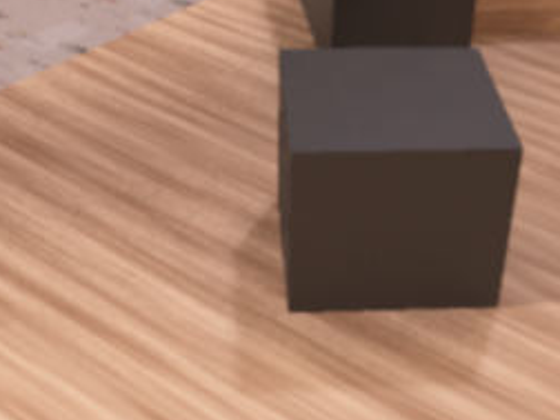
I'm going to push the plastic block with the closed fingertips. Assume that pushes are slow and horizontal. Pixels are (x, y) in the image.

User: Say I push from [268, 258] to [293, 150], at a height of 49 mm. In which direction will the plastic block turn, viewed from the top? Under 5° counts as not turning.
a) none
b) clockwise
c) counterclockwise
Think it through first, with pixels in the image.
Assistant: In the image, it goes mostly up.
The center of mass is at [386, 175]. Projected to the push's height, it's at [391, 116].
The push's line passes left of the center of mass.
Pushing up, left of the center of mass, turns it clockwise.
Answer: b
